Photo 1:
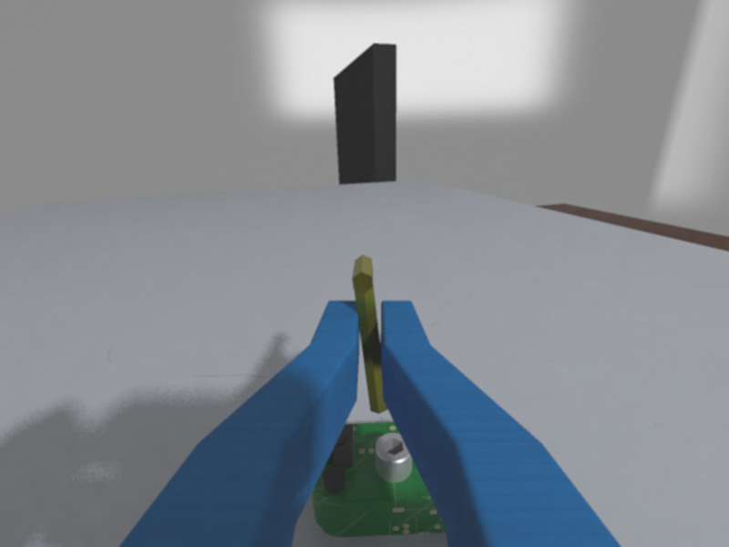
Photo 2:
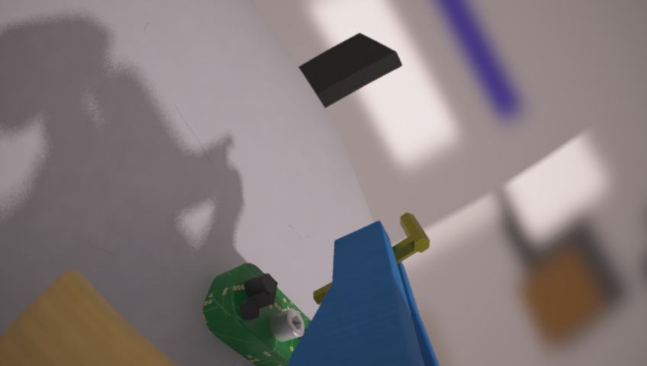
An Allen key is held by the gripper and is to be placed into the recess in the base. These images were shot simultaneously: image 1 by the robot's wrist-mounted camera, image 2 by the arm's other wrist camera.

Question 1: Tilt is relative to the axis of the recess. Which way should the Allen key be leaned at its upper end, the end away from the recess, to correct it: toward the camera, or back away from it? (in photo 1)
Toward the camera
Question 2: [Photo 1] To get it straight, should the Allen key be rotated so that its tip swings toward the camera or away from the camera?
Away from the camera
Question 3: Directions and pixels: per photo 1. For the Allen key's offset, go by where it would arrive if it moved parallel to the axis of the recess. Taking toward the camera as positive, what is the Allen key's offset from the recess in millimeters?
-3.8 mm
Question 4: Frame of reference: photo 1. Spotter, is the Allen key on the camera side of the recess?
No
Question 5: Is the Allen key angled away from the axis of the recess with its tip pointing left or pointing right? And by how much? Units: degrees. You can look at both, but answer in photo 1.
5° right
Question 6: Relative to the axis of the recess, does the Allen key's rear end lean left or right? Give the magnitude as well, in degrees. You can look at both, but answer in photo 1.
5° left
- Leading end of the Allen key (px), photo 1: (379, 408)
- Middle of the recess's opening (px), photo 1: (393, 446)
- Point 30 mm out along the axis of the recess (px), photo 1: (393, 365)
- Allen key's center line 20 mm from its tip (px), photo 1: (371, 351)
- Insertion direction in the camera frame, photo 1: [0.03, 0.93, 0.36]
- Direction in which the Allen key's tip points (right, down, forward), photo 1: [0.11, 0.94, 0.31]
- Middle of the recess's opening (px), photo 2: (296, 322)
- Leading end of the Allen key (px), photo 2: (316, 299)
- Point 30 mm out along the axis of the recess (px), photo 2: (368, 295)
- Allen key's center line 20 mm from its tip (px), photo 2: (362, 274)
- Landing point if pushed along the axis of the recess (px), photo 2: (291, 308)
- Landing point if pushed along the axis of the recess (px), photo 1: (379, 436)
